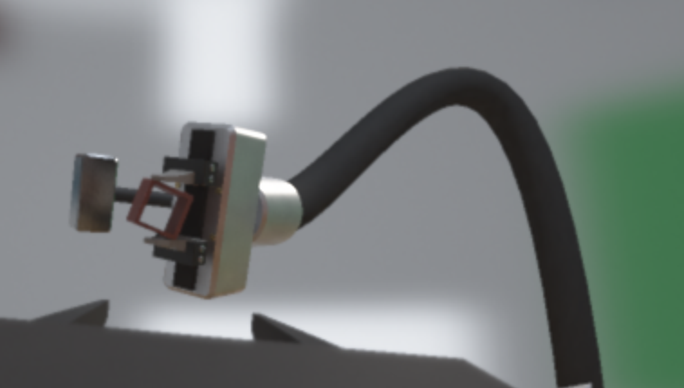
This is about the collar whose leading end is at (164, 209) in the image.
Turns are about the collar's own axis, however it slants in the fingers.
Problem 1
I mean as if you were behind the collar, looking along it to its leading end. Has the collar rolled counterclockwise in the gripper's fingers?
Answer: yes
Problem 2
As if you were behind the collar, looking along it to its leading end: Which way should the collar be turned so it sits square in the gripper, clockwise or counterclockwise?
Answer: clockwise
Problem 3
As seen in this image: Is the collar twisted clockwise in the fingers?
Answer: yes
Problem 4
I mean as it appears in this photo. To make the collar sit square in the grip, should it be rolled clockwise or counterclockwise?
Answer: counterclockwise
